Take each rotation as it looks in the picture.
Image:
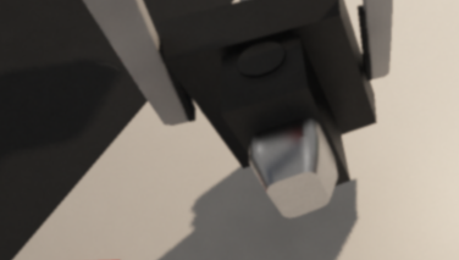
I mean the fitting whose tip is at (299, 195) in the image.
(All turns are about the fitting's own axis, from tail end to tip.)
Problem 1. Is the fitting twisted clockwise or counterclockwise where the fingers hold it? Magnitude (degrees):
Counterclockwise, 8.4 degrees
